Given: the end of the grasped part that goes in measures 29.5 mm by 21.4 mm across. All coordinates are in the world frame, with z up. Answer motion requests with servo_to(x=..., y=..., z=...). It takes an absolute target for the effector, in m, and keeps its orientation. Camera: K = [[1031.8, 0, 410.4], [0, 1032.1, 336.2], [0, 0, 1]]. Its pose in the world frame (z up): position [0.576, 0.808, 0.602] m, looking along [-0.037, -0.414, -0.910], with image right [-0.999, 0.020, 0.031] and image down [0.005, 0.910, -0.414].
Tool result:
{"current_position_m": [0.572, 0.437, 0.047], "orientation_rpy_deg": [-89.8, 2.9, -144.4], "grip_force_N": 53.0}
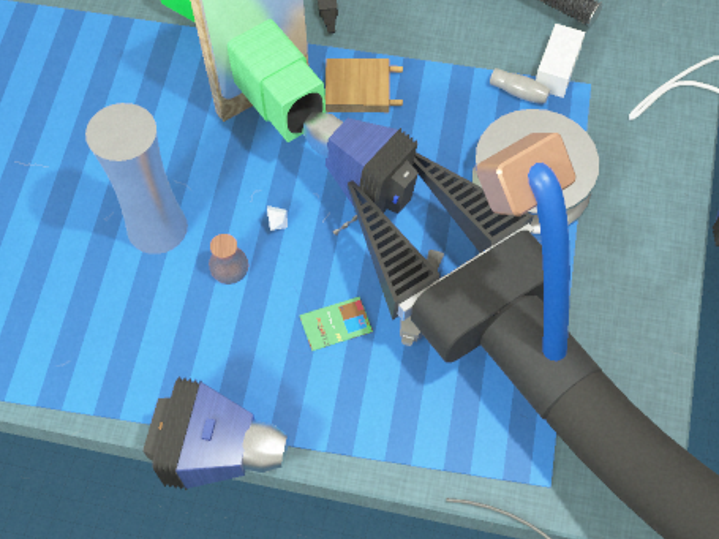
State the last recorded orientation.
[-89.8, 2.9, -144.4]
